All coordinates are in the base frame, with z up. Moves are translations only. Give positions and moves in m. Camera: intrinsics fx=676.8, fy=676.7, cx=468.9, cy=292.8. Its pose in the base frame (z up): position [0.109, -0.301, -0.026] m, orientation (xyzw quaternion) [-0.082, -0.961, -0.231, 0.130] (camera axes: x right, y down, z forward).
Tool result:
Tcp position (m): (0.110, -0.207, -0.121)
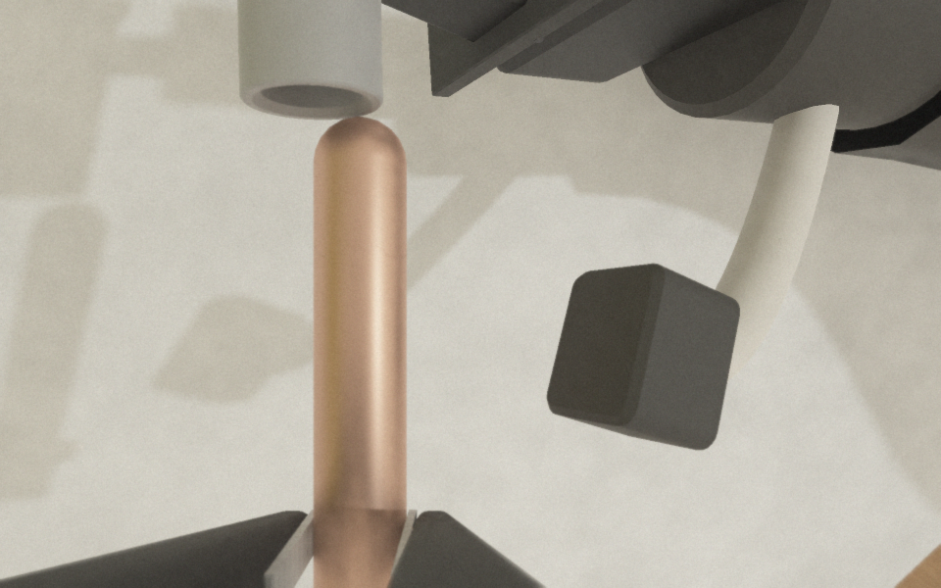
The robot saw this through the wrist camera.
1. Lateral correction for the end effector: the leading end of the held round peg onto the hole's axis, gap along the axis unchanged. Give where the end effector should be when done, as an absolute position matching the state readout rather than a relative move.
(0.118, -0.211, -0.117)
